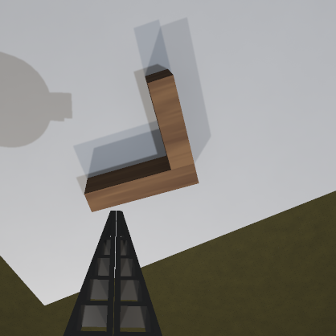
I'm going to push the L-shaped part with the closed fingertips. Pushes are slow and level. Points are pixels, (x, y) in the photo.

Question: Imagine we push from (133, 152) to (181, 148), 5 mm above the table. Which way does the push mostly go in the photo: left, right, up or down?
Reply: right

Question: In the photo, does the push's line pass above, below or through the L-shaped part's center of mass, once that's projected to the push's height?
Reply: Through it

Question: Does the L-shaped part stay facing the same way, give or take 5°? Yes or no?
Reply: Yes
